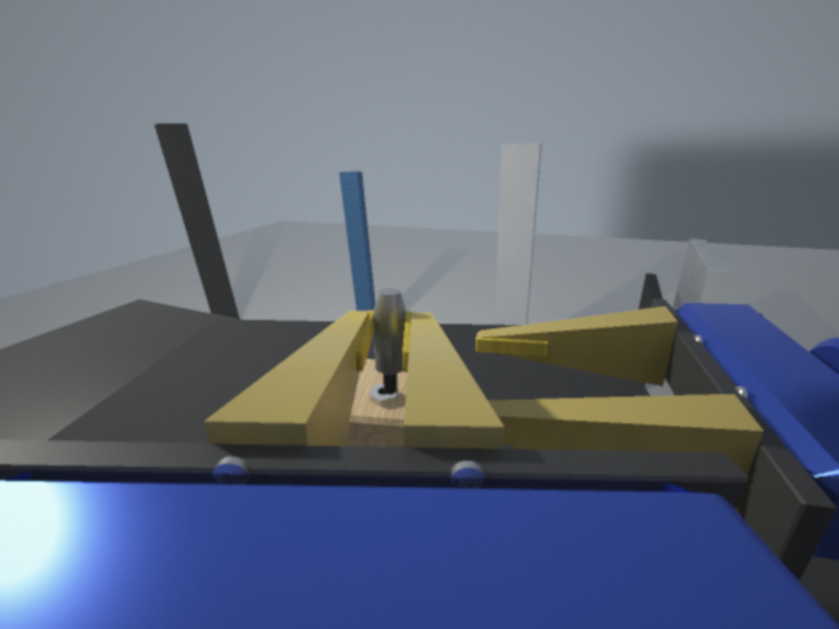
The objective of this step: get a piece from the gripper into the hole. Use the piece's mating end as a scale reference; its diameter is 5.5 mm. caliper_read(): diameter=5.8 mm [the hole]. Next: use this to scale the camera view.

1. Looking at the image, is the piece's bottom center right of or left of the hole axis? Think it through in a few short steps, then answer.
Bottom at (390, 392), hole at (384, 391)
Gap along the axis ≈ 7.3 mm
Pushed straight in, it lands at (391, 407)
Its miss has a component of 6.1 px right
Scale that way ≈ 2.5 px/mm
Offset = 6.1 / 2.5 = 2.4 mm
Answer: Right
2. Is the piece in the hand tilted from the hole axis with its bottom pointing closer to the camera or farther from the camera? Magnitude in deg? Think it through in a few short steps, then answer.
If it were straight, the piece would be seen about 54° from end-on
It's seen about 57° from end-on
Its upper end leans 57 - 54 = 3° farther from the camera, so its bottom points closer to the camera
Answer: Closer, 3 degrees
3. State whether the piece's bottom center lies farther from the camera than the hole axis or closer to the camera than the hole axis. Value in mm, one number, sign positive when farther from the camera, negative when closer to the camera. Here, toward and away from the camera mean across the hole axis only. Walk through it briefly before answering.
Bottom at (390, 392), hole at (384, 391)
Gap along the axis ≈ 7.3 mm
Pushed straight in, it lands at (391, 407)
Its miss has a component of 17.5 px closer to the camera
Scale that way ≈ 1.52 px/mm
Offset = 17.5 / 1.52 = 11.5 mm
Answer: -11.5
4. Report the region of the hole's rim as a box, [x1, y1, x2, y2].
[377, 386, 391, 395]
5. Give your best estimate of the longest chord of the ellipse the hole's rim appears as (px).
14 px
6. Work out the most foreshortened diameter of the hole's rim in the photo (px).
8 px
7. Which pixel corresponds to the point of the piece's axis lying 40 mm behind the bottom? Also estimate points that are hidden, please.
(389, 292)
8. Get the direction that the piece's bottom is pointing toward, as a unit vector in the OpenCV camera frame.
[-0.02, 0.93, 0.37]
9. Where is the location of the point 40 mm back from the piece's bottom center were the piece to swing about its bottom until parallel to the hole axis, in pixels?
(381, 294)
